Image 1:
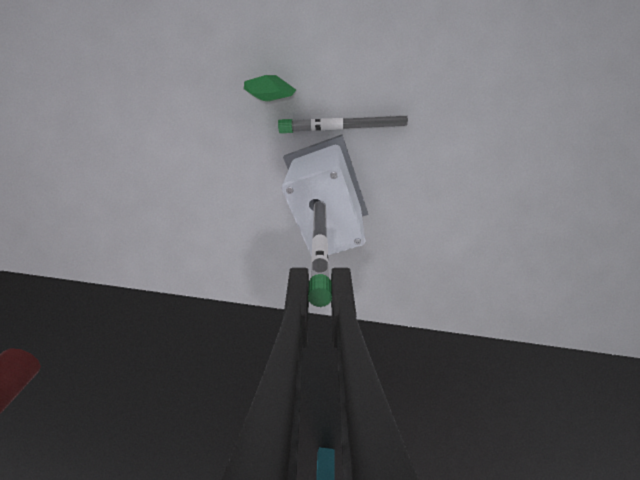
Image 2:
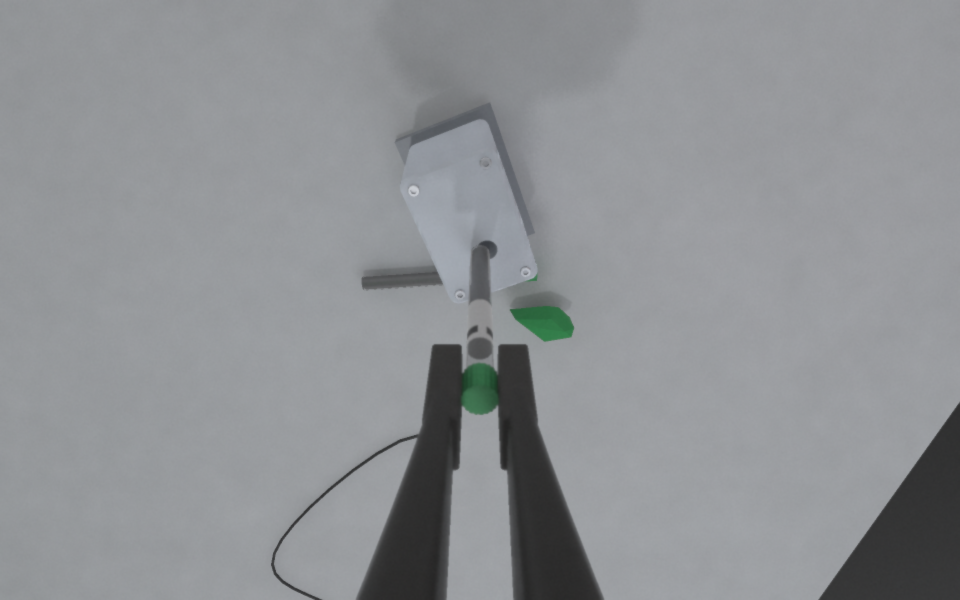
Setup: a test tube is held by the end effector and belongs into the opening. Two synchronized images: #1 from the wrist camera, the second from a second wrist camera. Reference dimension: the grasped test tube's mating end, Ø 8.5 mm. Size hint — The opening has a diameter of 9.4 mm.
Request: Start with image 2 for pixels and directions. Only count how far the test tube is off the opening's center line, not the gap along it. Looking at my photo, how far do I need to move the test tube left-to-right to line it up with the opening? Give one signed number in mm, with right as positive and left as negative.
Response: +3.2 mm
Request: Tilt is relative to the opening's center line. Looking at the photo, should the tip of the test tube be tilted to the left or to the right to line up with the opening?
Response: To the left.
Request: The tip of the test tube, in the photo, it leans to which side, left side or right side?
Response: right
